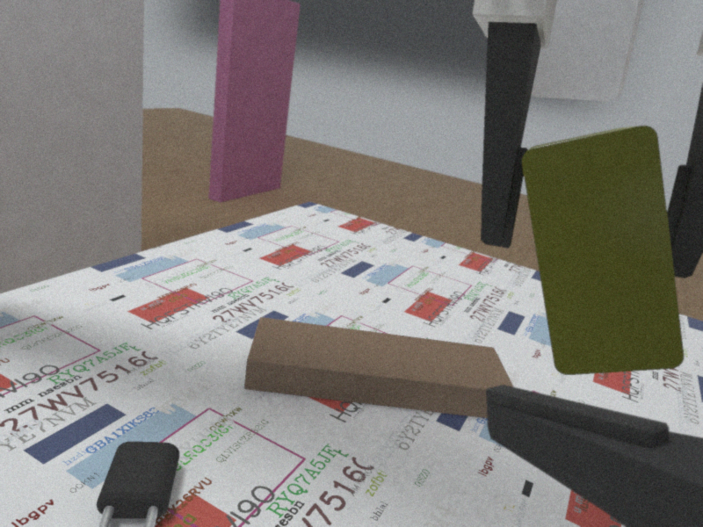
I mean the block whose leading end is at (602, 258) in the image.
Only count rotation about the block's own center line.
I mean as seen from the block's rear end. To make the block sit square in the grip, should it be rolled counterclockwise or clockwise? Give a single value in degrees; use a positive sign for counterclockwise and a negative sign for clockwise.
18.5
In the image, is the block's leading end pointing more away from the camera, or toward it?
toward
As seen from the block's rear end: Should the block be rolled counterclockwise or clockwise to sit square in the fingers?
counterclockwise
